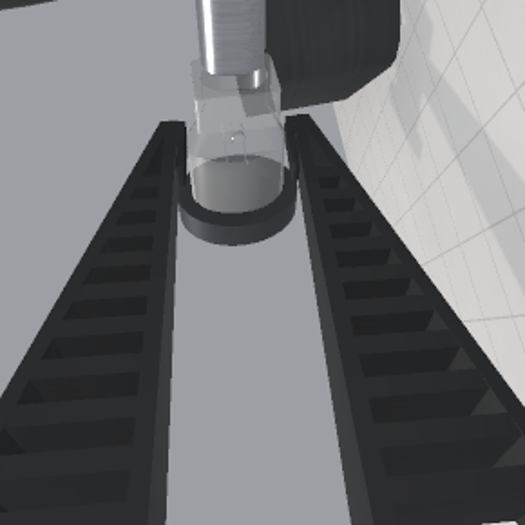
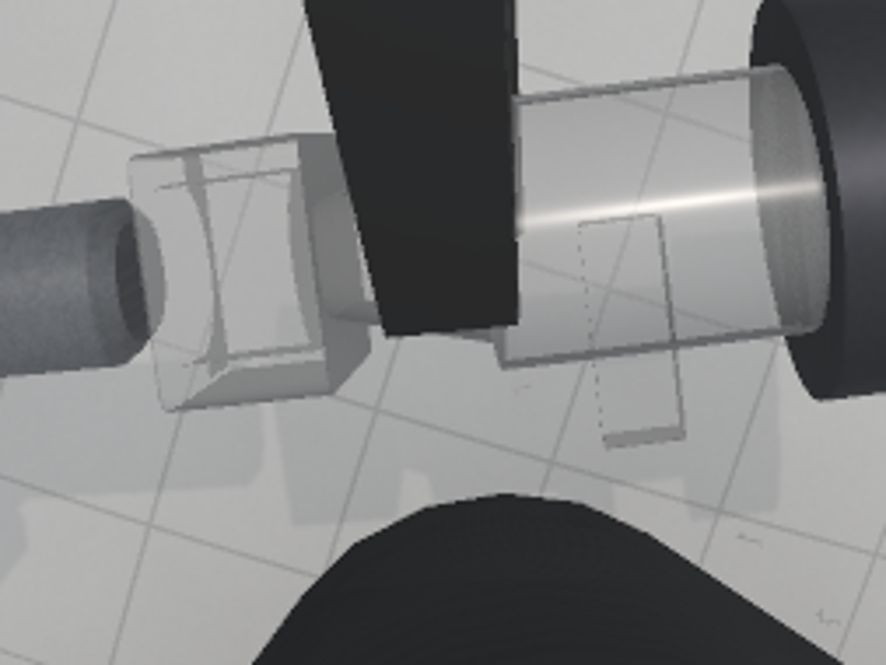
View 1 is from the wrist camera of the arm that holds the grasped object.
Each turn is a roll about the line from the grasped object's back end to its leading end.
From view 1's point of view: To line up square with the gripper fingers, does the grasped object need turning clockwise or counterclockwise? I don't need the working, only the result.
Clockwise
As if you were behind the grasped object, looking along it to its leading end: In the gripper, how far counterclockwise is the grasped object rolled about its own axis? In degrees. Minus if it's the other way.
-5
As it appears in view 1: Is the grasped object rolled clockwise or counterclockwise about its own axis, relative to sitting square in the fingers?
Counterclockwise
